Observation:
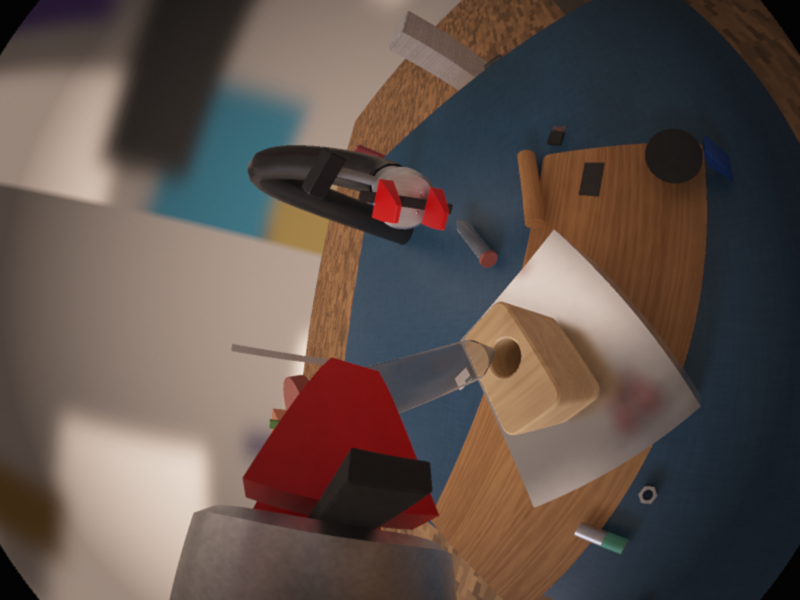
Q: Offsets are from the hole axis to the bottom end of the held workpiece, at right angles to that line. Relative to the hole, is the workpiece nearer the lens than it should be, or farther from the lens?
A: Farther
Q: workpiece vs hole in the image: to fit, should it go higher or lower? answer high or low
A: low
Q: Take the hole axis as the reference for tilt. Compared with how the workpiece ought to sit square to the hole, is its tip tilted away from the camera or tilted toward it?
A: Away from the camera
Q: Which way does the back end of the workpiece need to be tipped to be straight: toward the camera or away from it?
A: The back end needs to be tipped away from the camera.
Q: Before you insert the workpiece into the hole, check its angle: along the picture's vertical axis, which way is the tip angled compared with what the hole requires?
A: Up
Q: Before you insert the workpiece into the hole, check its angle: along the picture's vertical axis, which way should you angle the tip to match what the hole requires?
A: Down
